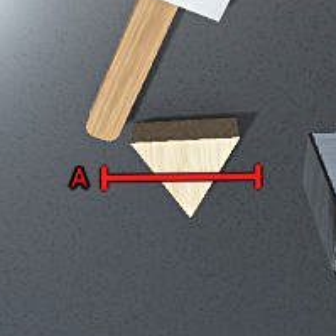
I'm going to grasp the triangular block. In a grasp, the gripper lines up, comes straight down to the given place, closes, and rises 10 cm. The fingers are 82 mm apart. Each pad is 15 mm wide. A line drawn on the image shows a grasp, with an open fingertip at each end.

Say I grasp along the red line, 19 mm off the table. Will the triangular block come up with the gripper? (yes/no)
no
